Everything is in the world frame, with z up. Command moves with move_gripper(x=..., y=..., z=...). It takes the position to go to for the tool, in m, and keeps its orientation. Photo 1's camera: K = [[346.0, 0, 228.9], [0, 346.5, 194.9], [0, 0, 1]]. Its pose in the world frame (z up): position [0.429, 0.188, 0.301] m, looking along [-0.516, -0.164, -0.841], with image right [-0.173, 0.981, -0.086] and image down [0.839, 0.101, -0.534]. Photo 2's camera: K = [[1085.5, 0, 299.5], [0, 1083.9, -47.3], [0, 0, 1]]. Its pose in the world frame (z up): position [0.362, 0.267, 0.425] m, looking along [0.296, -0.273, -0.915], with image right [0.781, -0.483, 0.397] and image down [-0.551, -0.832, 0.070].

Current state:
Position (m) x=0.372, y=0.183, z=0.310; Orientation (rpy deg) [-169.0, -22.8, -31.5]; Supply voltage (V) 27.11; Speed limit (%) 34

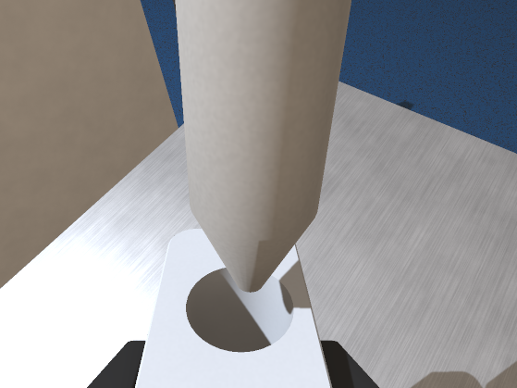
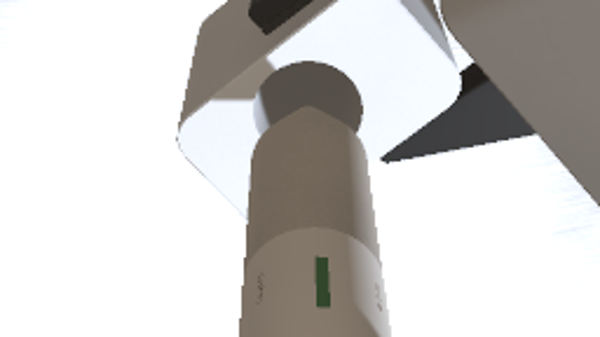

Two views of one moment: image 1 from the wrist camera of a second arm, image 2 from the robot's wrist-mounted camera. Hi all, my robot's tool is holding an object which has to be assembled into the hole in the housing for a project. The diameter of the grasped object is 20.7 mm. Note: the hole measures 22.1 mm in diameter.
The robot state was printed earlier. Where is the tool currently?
x=0.372, y=0.183, z=0.310

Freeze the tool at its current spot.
move_gripper(x=0.372, y=0.183, z=0.310)

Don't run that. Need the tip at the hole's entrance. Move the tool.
move_gripper(x=0.375, y=0.181, z=0.303)
